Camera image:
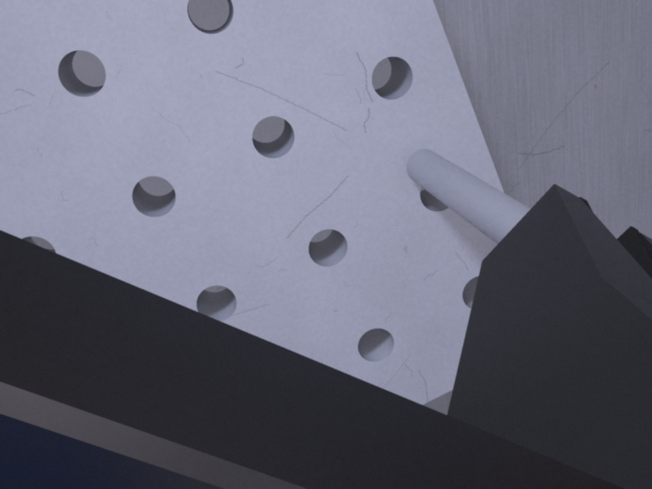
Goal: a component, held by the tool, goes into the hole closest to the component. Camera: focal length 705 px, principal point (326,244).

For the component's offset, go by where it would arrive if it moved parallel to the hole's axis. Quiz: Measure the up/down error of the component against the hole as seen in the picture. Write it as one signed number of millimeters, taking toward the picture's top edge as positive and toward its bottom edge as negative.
+5 mm
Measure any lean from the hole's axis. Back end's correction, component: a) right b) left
b
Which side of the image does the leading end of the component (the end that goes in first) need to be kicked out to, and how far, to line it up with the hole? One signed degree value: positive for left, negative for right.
-2°
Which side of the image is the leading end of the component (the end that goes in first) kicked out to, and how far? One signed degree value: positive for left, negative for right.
2°
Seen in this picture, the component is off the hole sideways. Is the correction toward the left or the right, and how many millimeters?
Toward the right, 4 mm
